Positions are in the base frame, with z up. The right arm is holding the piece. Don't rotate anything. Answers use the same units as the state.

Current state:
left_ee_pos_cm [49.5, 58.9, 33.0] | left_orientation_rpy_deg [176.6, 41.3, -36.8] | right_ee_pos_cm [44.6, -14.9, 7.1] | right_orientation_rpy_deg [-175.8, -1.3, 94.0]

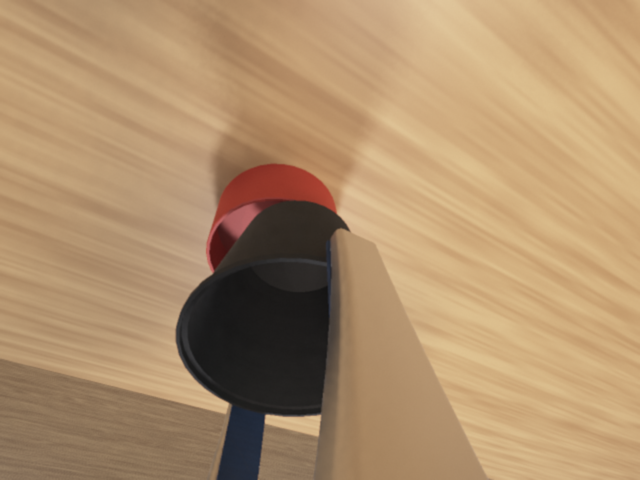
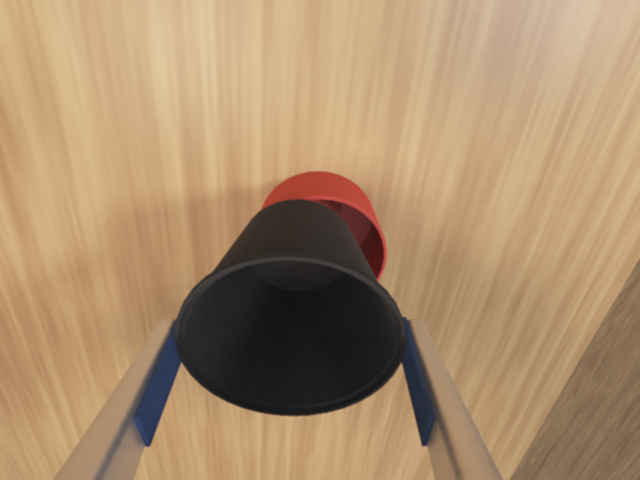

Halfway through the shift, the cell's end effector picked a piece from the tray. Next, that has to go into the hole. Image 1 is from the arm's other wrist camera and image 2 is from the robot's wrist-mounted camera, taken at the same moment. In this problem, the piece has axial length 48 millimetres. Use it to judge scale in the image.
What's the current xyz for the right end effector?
[44.6, -14.9, 7.1]

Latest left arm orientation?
[176.6, 41.3, -36.8]

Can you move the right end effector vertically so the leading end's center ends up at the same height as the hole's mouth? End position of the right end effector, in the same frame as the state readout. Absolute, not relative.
[44.6, -14.9, 6.9]
